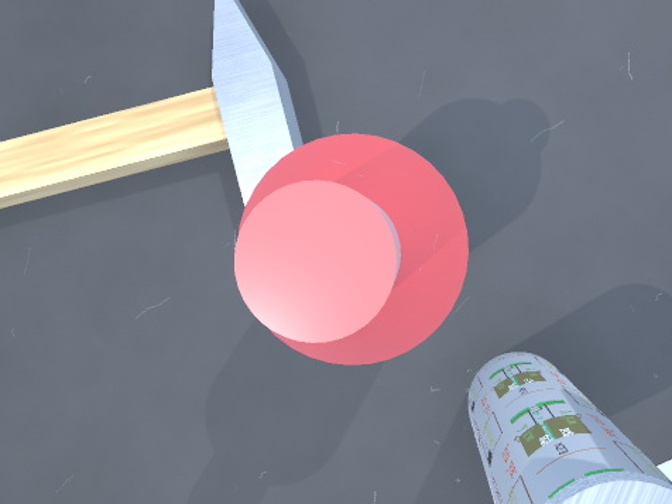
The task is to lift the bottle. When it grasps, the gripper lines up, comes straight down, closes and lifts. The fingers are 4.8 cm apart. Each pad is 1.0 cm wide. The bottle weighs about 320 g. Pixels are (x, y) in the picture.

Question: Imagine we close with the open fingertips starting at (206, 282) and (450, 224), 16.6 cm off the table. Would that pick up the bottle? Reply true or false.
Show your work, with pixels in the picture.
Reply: Way in: clear.
The fingers overlap it by 1.0 cm from their tips.
Width at the pads: 2.7 cm
Once gripped, the pads press on it head-on.
Weight: about 320 g
Center of mass: (369, 243), 0.1 cm horizontally from the middle of where it's gripped
The pads can hold that.
Answer: true
